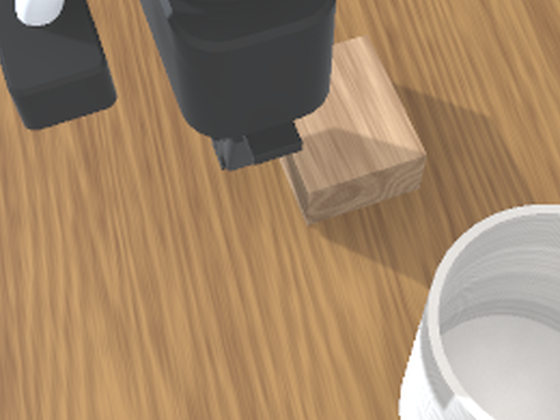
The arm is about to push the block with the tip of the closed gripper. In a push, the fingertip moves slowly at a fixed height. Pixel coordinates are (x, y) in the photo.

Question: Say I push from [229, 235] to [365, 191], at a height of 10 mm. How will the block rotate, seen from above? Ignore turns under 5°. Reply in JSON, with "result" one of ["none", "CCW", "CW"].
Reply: {"result": "CCW"}
